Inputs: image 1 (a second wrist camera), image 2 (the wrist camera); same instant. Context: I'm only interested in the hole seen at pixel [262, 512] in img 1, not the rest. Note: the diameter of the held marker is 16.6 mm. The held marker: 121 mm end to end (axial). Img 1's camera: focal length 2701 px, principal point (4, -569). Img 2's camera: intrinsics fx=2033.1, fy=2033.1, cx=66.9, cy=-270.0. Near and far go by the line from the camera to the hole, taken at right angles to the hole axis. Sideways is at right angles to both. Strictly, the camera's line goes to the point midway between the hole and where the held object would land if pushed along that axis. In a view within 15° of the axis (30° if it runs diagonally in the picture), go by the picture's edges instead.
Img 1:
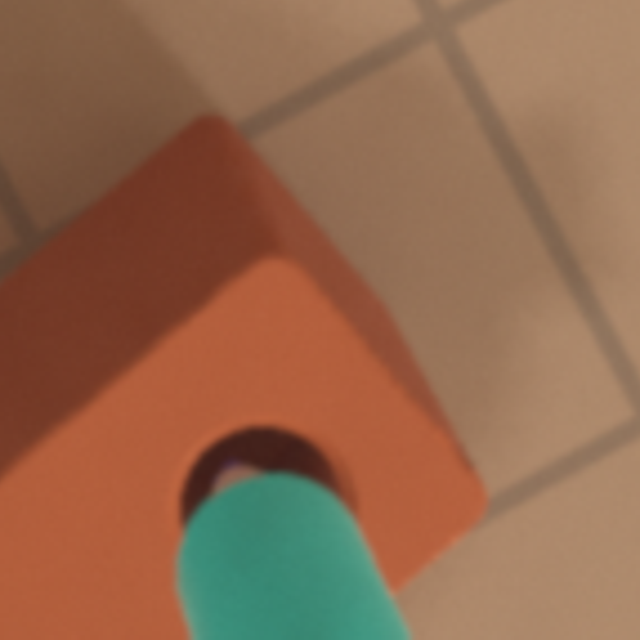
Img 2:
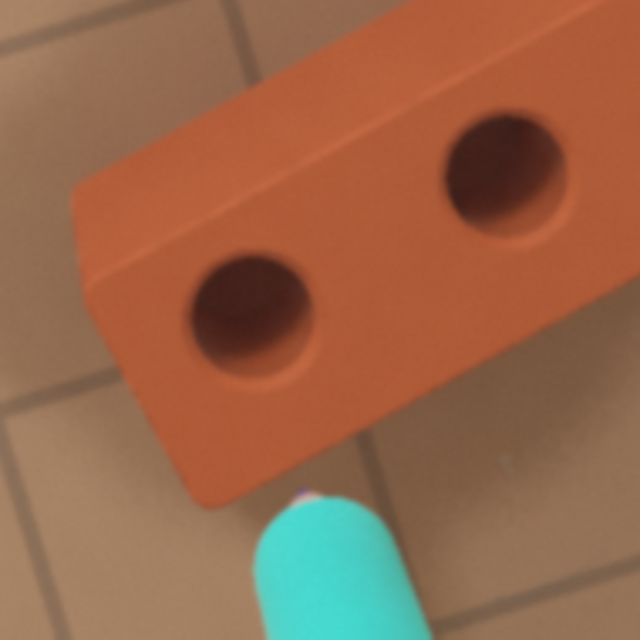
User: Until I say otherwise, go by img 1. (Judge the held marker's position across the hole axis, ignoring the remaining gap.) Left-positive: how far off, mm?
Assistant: 2 mm
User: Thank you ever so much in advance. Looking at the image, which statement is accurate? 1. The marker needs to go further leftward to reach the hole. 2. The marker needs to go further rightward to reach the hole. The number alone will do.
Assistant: 2
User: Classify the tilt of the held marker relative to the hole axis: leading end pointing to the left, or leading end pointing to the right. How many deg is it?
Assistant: 1.6° left
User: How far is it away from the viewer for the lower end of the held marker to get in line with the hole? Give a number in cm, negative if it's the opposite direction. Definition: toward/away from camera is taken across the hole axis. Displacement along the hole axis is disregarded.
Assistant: 1.5
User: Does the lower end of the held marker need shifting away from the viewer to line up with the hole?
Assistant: Yes
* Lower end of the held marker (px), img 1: (231, 470)
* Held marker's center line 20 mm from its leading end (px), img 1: (269, 566)
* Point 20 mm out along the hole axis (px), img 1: (293, 603)
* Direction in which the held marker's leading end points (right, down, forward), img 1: [-0.08, -0.03, 1.00]
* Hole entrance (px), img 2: (254, 320)
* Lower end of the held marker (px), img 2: (304, 496)
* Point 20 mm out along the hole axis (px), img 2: (274, 372)
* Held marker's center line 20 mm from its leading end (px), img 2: (326, 567)
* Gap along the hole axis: 2.2 cm
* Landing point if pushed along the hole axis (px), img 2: (279, 429)
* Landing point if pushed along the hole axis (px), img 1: (201, 378)
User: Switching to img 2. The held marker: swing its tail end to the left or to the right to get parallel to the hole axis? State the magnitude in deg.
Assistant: 1.5° right
